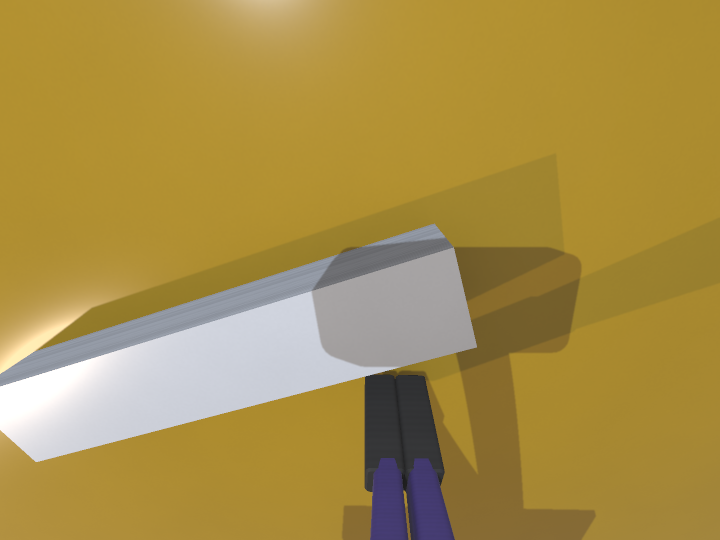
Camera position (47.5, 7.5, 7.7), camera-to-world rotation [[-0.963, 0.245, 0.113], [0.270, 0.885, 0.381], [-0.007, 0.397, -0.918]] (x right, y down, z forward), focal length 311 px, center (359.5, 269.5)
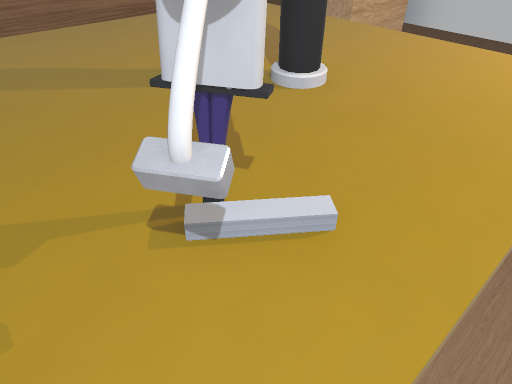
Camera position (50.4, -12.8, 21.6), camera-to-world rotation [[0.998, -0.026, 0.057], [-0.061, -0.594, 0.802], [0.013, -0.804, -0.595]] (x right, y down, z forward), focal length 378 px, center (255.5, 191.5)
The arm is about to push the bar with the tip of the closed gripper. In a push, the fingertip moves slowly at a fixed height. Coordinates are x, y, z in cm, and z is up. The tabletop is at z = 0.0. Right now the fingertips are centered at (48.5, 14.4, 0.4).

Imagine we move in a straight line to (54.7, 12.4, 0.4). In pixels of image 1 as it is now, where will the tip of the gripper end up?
(173, 376)

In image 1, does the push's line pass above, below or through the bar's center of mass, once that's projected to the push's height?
Below it

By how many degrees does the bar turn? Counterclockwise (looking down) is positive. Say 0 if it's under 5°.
-9

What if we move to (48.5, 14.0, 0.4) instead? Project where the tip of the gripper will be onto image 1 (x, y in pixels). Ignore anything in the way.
(390, 374)

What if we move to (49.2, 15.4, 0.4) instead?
(379, 412)

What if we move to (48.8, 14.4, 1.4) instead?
(384, 413)
